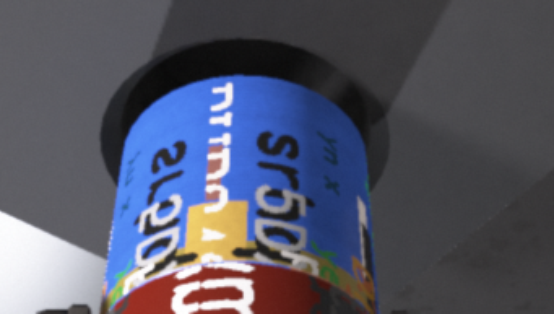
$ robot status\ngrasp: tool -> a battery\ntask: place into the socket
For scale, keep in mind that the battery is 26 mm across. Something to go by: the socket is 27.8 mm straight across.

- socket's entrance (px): (245, 146)
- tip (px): (245, 163)
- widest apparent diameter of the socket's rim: 252 px
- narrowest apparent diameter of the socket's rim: 179 px
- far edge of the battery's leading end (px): (242, 243)
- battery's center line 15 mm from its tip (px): (241, 279)
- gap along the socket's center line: 0.31 cm
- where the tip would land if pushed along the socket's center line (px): (245, 142)
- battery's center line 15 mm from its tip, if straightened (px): (241, 278)
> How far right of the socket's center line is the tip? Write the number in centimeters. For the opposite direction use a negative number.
0.00
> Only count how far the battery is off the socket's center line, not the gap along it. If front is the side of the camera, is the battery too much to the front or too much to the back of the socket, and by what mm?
Too much to the front, 0.7 mm.
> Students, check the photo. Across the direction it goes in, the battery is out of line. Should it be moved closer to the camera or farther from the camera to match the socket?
Farther
